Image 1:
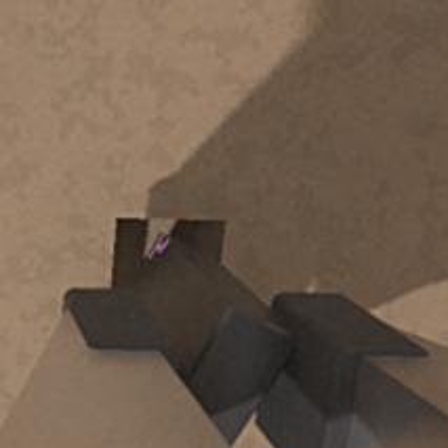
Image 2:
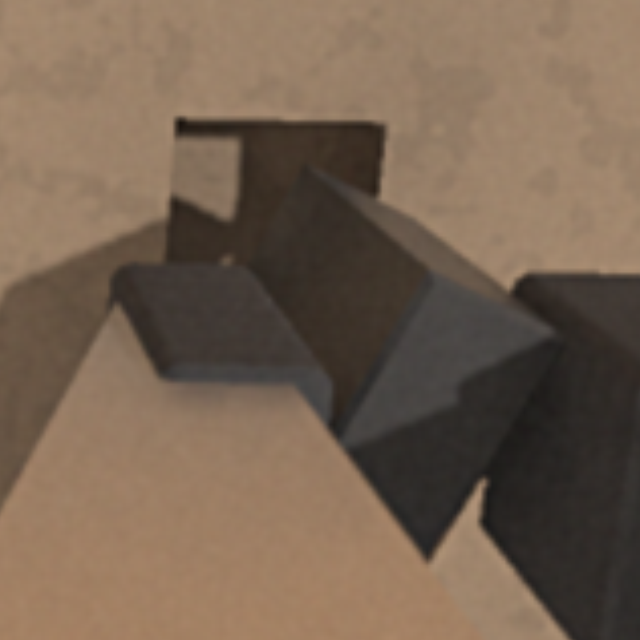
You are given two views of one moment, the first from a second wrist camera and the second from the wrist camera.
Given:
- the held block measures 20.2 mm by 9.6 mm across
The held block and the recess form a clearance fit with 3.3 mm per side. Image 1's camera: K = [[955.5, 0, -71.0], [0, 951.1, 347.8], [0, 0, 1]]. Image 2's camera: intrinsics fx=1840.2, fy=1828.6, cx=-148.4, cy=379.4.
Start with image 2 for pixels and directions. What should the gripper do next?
Twist the held block 25 degrees anticlockwise, as seen from its back end. Then guide it straight in.

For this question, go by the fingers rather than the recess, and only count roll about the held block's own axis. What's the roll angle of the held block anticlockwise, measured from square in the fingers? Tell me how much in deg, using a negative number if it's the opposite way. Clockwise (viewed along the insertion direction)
-25
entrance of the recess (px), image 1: (162, 305)
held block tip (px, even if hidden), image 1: (153, 303)
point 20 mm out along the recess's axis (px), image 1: (195, 347)
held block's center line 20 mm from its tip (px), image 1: (186, 349)
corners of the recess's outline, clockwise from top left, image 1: (116, 217), (226, 220), (206, 388), (102, 386)
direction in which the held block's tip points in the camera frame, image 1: [0.00, -0.35, 0.94]
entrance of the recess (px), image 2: (265, 287)
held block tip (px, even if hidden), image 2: (291, 303)
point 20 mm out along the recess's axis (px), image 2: (323, 365)
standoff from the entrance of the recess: 2 mm
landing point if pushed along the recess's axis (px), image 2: (287, 297)
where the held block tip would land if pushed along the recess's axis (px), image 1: (151, 300)
